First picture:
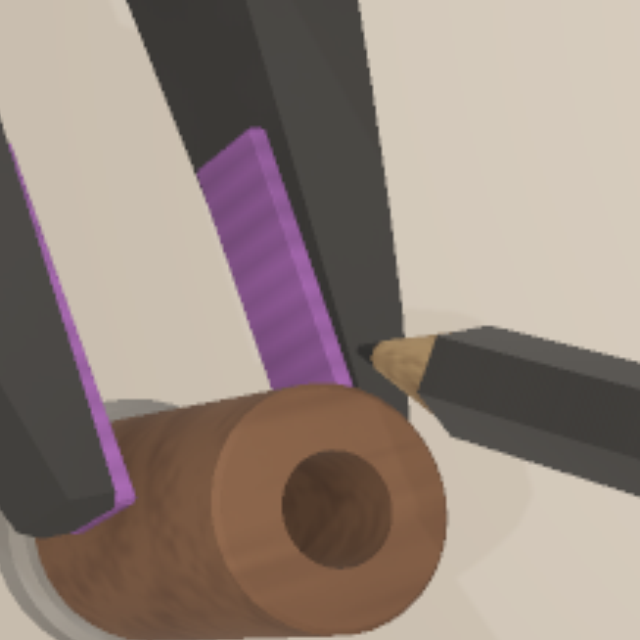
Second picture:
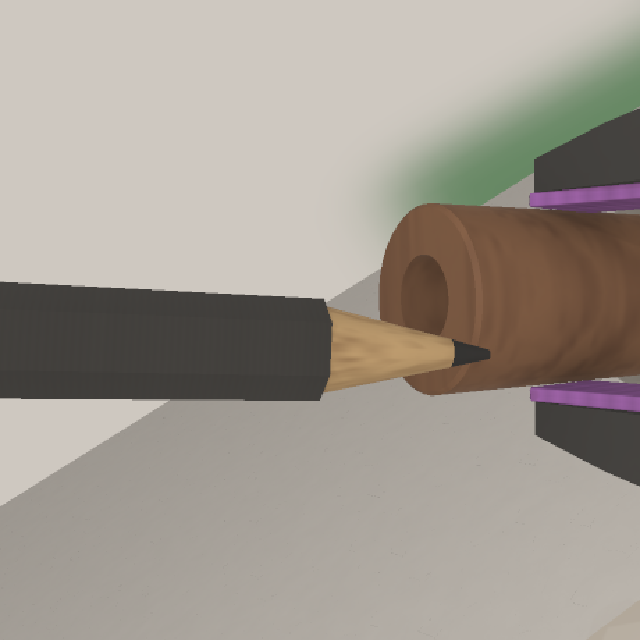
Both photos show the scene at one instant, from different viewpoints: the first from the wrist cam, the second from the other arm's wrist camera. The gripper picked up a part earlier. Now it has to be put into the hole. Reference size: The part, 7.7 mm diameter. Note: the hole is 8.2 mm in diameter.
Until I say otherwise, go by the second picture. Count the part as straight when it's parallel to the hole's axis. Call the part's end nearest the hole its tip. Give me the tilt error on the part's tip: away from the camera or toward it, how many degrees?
Toward the camera, 14°
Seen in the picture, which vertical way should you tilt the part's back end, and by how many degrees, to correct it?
Down, 5°
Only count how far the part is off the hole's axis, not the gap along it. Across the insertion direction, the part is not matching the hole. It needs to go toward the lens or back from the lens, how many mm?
Back from the lens, 10 mm.
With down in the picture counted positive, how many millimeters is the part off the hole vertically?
5 mm
